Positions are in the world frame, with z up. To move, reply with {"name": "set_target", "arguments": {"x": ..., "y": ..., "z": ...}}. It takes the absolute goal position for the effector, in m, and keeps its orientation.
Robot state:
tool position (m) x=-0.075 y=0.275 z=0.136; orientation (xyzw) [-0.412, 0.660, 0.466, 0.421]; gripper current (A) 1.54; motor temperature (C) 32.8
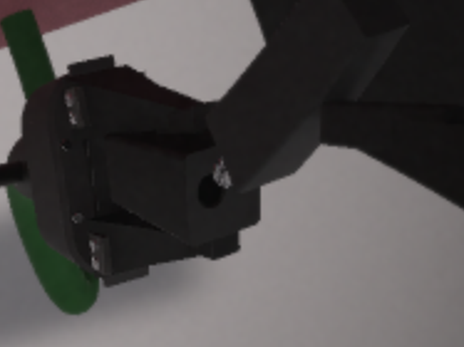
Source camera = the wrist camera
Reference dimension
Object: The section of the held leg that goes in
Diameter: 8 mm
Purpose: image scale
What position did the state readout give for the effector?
x=-0.075 y=0.275 z=0.136
